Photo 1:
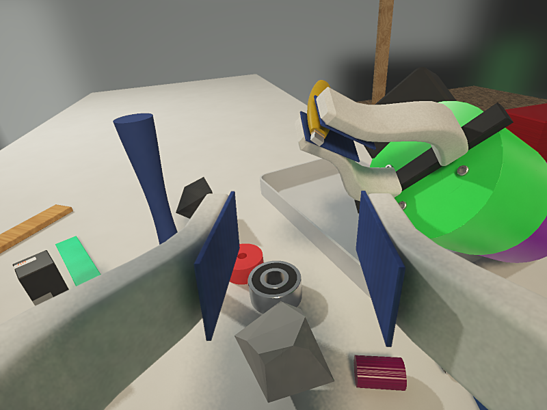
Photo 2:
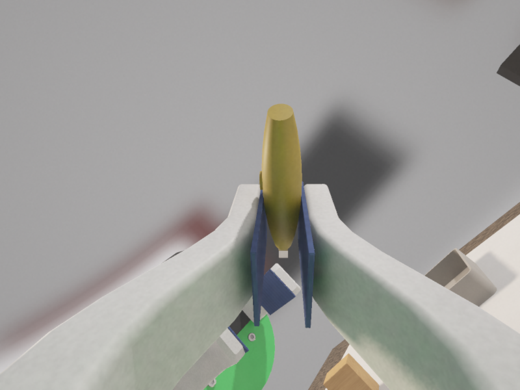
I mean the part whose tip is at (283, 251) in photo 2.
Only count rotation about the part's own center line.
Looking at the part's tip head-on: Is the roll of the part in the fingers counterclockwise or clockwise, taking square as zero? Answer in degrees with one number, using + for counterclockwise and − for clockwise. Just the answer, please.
0
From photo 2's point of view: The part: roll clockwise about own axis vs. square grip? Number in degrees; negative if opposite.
0
